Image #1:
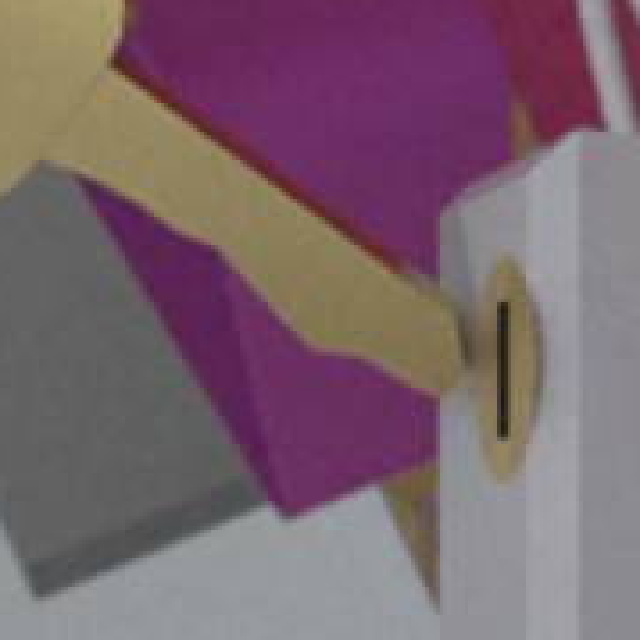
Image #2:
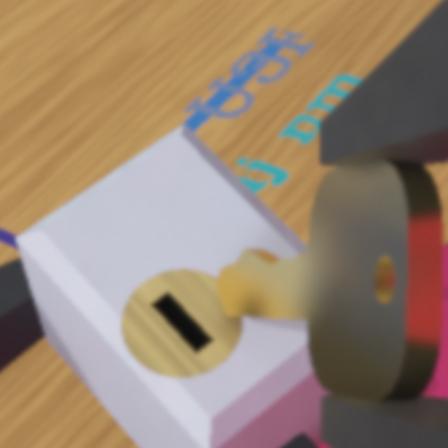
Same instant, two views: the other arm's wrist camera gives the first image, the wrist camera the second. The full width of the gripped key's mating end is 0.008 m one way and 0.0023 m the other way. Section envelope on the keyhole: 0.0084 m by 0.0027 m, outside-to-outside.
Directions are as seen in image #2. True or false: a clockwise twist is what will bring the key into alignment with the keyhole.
False
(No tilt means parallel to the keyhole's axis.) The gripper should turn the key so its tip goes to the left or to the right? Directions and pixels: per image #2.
So the tip goes to the right.
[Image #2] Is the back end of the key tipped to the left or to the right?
right
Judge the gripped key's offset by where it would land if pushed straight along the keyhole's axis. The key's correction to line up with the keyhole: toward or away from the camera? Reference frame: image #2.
Toward
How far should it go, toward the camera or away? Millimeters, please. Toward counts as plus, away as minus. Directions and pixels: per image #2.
+4.4 mm
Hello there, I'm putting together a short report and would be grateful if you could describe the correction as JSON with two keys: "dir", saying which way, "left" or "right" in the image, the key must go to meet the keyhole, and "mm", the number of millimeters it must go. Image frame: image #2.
{"dir": "left", "mm": 5.5}
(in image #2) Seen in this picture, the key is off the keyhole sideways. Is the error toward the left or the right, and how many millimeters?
Toward the right, 5.5 mm
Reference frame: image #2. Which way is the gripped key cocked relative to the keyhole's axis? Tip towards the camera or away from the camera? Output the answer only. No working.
away
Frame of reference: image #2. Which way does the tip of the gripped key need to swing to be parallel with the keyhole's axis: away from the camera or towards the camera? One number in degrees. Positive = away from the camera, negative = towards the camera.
-29.5
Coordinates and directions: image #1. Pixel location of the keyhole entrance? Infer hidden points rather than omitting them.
[503, 370]
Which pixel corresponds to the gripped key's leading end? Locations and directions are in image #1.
[457, 379]
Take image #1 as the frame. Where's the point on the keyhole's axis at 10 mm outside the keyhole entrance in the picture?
[337, 367]
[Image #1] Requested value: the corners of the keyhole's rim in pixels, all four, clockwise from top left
[497, 302], [509, 299], [509, 438], [497, 439]
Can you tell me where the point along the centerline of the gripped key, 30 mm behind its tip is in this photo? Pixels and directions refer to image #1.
[40, 83]
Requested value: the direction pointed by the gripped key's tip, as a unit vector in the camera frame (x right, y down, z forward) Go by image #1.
[0.75, 0.56, 0.35]
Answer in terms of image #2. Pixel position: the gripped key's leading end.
[227, 280]
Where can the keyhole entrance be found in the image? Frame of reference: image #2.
[182, 322]
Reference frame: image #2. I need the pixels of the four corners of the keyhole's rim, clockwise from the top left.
[150, 304], [168, 290], [214, 340], [196, 354]
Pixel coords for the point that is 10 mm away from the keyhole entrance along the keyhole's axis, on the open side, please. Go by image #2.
[177, 281]
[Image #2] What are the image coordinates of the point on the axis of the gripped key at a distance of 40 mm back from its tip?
[379, 280]
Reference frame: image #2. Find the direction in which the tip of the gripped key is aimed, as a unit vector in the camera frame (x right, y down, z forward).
[-0.41, 0.04, 0.91]
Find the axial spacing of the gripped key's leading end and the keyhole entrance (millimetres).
1.1 mm
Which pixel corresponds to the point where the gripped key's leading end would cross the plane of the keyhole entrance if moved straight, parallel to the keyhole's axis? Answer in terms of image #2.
[227, 285]
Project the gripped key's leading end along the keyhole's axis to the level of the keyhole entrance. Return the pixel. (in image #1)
[473, 379]
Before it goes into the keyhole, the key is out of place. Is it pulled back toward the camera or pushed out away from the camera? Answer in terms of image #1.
Pushed out
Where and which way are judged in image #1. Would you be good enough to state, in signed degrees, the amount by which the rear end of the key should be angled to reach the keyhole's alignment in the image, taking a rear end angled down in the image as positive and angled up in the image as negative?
+34.4°
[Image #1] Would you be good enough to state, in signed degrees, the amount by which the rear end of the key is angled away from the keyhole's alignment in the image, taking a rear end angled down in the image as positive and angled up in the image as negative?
-34.4°
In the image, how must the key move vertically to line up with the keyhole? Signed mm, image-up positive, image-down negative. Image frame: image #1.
+0.6 mm
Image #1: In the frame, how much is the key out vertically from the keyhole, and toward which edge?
0.6 mm, toward the bottom edge
